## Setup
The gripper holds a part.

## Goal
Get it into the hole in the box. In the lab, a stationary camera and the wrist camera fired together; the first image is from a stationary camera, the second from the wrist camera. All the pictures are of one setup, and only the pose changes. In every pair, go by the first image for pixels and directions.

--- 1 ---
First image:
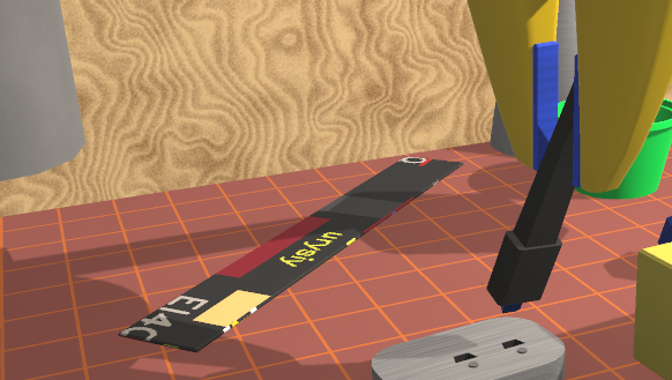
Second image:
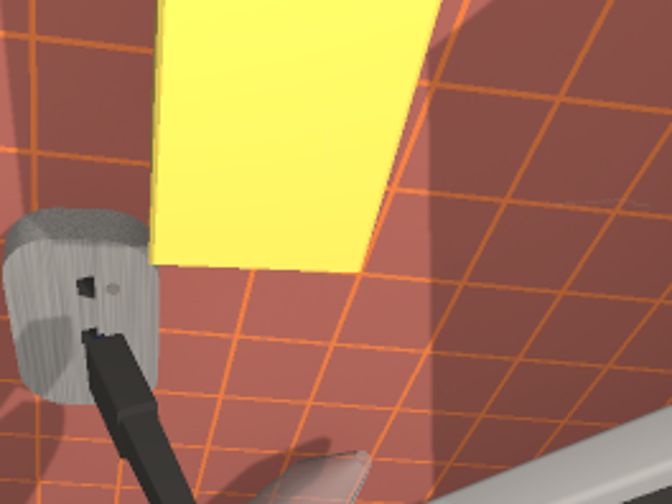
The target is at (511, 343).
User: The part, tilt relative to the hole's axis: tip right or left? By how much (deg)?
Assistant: 16.3° left
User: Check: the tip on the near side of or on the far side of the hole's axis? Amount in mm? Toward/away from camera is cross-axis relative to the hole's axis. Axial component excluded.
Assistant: 2.7 mm to the near side
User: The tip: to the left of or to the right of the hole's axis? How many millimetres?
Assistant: 0.8 mm left
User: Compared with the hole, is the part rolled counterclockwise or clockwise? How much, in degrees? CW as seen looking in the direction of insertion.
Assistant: 0.6° counterclockwise
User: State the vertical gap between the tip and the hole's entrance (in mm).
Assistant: 9.2

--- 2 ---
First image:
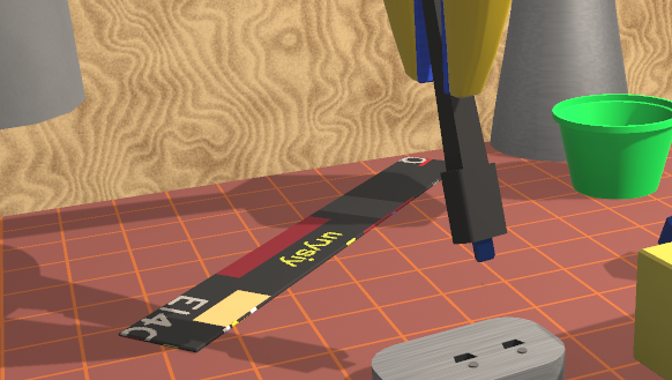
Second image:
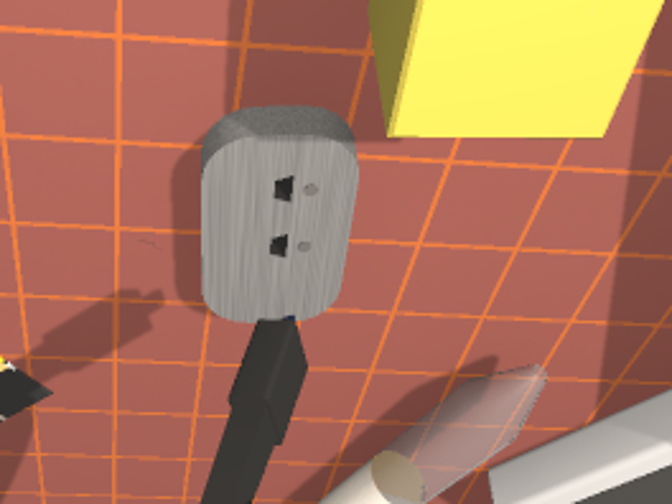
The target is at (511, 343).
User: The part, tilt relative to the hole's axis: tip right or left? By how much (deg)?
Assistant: 9.2° right
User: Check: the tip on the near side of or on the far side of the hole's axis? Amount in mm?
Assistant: 3.6 mm to the near side
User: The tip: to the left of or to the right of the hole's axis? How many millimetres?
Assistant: 5.3 mm left
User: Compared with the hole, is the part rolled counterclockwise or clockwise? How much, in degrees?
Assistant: 16.1° counterclockwise
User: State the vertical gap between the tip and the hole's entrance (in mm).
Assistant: 20.5
